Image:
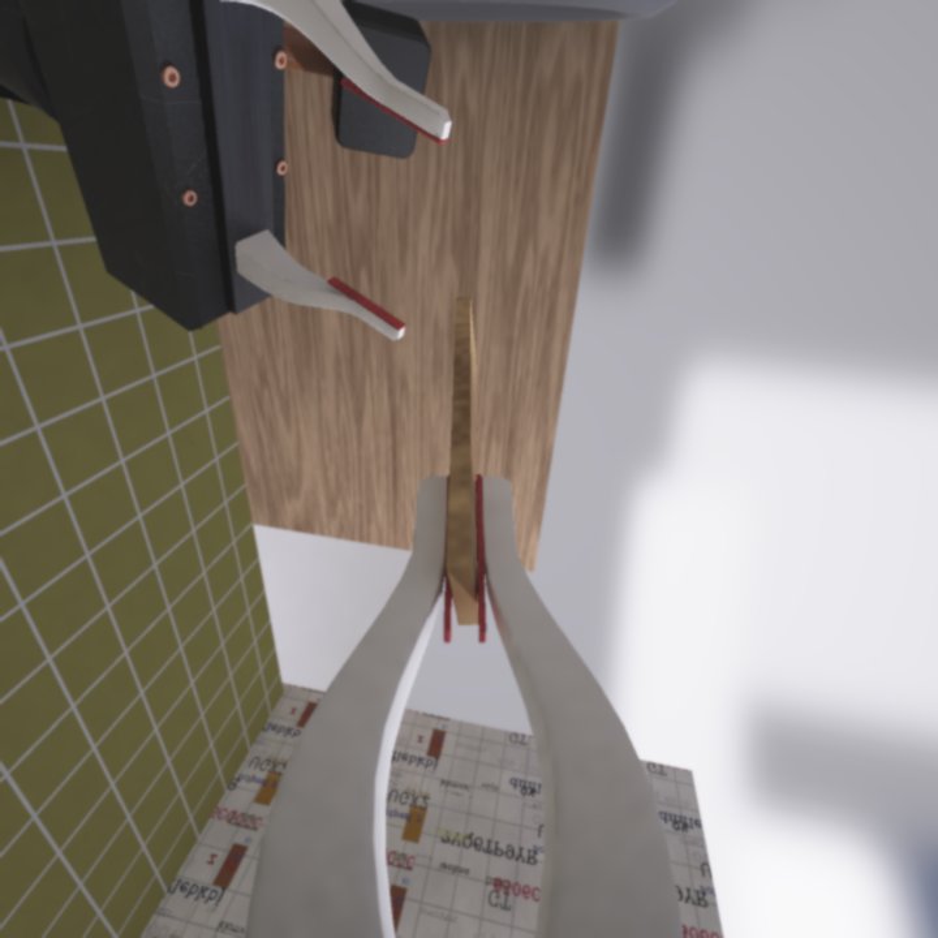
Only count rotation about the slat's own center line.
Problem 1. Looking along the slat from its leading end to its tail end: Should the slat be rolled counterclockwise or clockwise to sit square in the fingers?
Counterclockwise
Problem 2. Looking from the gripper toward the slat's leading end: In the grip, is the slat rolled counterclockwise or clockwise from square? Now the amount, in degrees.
Counterclockwise, 6°
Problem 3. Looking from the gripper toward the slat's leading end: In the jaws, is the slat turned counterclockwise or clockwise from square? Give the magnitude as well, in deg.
Counterclockwise, 6°
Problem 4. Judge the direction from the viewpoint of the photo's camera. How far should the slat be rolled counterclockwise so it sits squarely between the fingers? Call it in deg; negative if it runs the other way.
-6
